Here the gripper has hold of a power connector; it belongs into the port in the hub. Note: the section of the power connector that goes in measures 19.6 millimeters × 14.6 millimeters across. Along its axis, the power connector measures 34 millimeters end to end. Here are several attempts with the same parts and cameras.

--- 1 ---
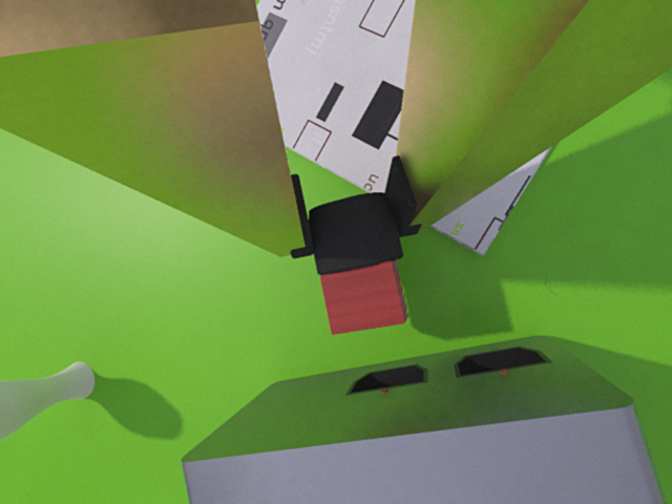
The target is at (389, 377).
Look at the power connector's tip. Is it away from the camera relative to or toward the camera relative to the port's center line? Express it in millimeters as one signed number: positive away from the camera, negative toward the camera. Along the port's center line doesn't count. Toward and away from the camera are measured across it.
-5.6
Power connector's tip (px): (372, 324)
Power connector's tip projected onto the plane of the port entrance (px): (388, 384)
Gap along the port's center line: 16.6 mm

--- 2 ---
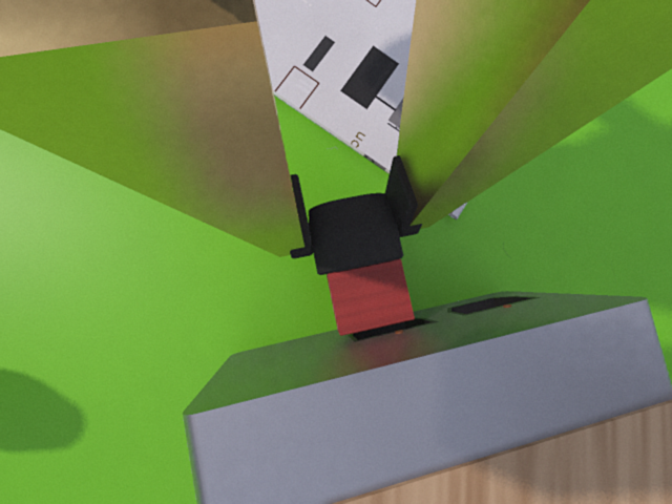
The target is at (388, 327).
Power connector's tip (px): (372, 324)
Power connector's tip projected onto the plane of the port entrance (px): (374, 330)
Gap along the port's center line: 1.8 mm

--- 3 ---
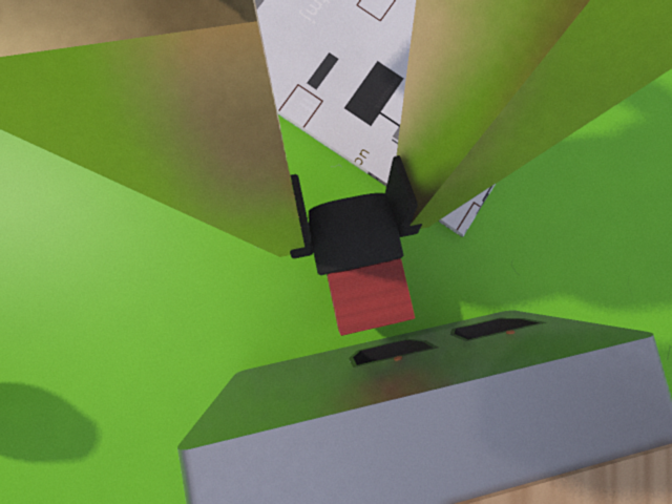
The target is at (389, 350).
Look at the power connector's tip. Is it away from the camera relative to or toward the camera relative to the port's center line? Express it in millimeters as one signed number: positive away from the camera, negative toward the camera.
-0.5
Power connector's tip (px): (373, 323)
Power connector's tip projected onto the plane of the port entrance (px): (379, 352)
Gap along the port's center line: 7.9 mm

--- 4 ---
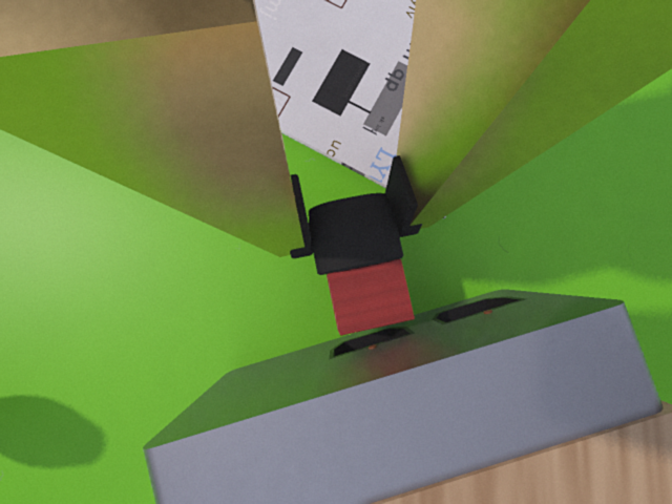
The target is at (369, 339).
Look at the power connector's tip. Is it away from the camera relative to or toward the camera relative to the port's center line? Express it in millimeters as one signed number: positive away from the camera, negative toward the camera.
0.7
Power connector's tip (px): (372, 324)
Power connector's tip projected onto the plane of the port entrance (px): (376, 337)
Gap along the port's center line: 3.7 mm

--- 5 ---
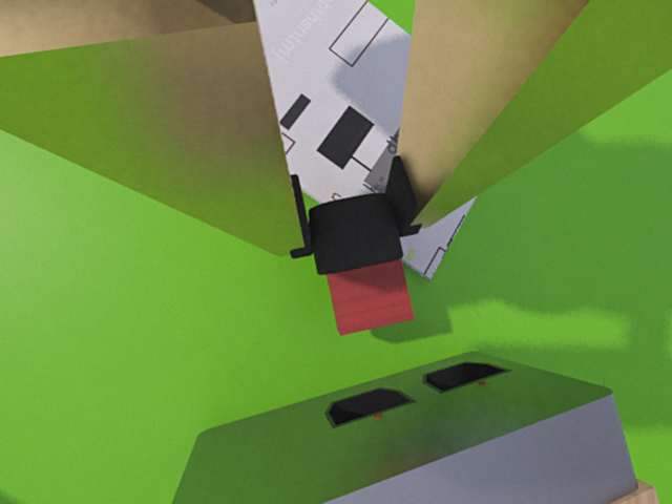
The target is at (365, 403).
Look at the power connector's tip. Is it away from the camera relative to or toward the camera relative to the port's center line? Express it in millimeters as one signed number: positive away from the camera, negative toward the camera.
-0.1
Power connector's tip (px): (372, 324)
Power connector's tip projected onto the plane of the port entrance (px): (388, 399)
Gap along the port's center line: 20.4 mm

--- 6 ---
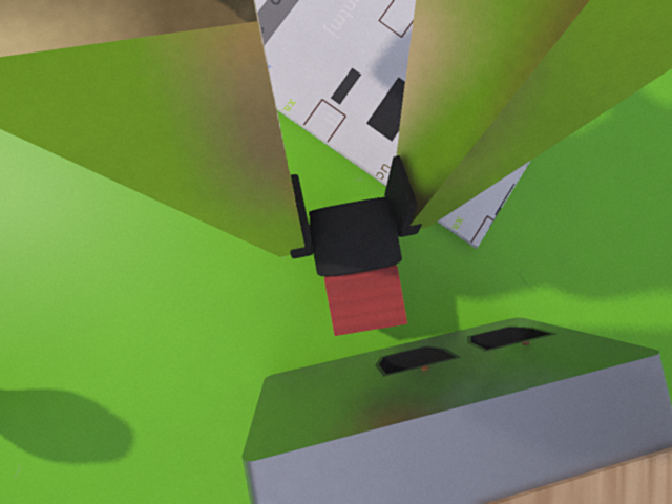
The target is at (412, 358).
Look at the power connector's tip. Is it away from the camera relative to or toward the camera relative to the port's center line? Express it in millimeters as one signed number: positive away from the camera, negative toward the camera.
-5.1
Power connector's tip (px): (369, 322)
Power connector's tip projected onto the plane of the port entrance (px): (378, 370)
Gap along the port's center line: 13.5 mm

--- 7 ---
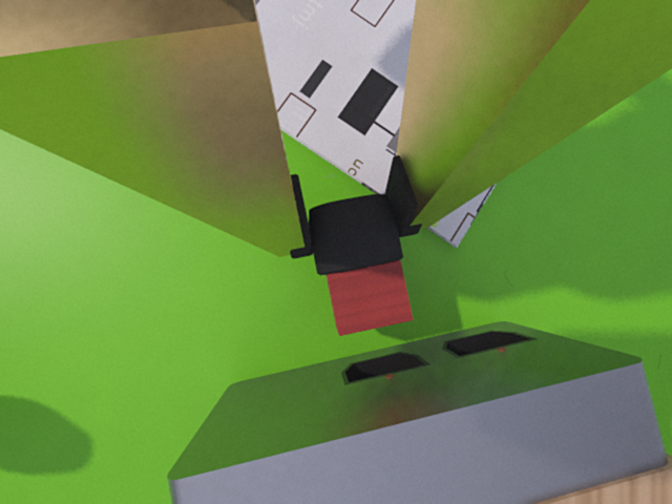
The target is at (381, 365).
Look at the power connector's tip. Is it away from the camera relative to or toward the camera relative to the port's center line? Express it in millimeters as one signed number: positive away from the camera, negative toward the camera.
0.0
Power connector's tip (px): (371, 324)
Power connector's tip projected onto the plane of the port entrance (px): (380, 365)
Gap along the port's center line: 11.5 mm

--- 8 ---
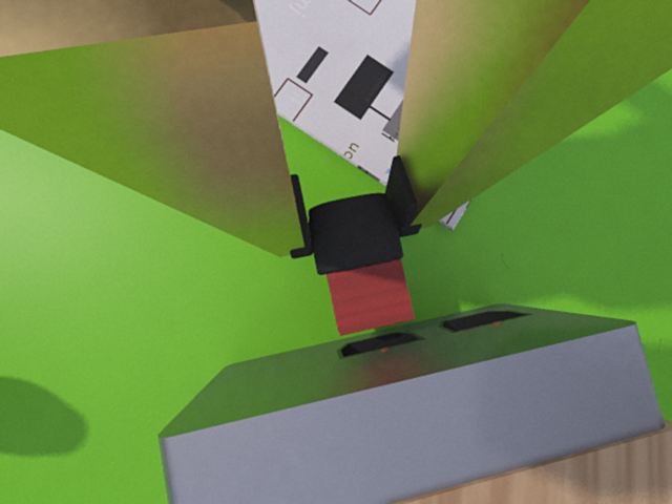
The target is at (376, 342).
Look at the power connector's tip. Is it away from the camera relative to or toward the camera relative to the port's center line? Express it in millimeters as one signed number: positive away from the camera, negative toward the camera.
0.0
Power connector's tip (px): (372, 324)
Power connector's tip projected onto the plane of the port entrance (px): (376, 342)
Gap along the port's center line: 5.2 mm
